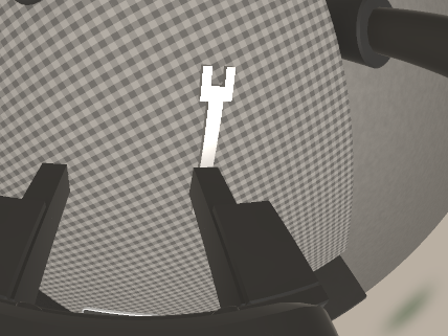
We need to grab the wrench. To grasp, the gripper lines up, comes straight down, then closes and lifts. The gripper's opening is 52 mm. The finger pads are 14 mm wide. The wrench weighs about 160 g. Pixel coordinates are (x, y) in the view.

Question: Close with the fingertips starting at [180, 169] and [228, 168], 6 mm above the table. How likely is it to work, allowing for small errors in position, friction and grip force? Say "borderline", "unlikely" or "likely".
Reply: borderline
